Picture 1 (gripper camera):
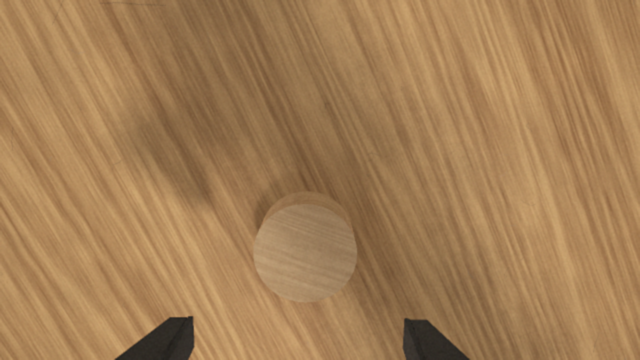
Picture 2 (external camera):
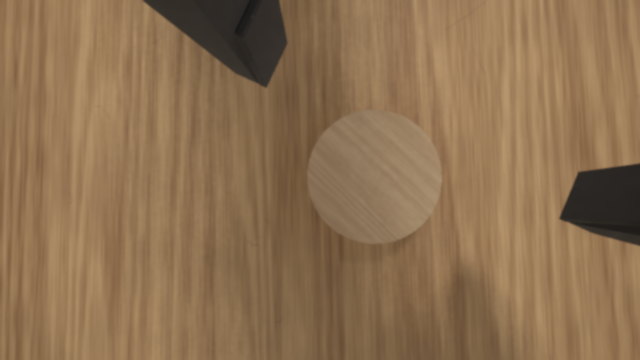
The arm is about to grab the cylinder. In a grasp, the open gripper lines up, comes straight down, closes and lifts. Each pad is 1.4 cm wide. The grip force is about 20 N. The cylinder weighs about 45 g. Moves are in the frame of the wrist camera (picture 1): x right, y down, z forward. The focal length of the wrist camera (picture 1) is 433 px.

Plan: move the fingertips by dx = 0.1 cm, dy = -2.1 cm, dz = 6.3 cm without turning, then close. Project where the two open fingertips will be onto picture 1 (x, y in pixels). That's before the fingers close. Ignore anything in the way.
(229, 253) and (382, 254)

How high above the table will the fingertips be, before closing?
2.8 cm

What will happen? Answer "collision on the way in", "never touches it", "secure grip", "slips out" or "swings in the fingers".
secure grip

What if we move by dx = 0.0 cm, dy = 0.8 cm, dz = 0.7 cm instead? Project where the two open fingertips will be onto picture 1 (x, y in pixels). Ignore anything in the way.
(199, 345) and (400, 347)

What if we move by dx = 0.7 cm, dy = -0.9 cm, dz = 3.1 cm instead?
(227, 290) and (404, 292)

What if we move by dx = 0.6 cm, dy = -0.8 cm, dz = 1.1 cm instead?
(215, 302) and (411, 304)

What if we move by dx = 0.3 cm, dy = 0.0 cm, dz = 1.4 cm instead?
(210, 320) and (403, 322)

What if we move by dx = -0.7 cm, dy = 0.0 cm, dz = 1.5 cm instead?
(187, 319) and (380, 321)
